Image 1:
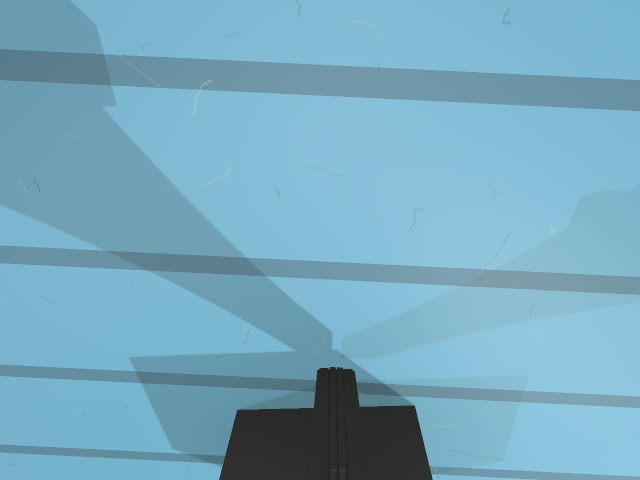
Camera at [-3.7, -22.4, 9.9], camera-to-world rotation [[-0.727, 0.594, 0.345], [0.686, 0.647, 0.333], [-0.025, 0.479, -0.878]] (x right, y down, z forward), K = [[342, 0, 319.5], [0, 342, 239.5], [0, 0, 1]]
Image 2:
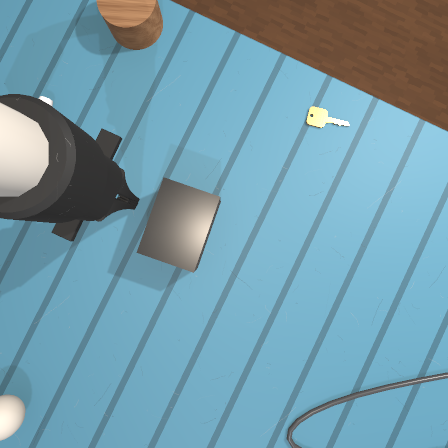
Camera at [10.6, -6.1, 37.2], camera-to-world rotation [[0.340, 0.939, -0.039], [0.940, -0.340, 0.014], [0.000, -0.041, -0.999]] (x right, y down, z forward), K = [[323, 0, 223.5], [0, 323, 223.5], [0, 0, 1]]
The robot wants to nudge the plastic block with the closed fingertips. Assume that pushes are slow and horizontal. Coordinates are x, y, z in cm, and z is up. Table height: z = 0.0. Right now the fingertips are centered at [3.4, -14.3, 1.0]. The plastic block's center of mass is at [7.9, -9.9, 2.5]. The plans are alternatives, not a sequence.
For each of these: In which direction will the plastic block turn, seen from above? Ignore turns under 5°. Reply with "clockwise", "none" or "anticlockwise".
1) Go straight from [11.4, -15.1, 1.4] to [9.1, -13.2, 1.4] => clockwise
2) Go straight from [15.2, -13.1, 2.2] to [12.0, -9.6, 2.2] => anticlockwise
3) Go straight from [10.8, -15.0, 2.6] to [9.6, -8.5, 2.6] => anticlockwise
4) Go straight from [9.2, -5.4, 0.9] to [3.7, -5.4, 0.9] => anticlockwise
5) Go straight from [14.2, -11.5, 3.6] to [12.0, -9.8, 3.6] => anticlockwise
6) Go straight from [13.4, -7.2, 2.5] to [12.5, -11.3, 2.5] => clockwise
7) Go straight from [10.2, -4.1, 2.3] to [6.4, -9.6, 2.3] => anticlockwise
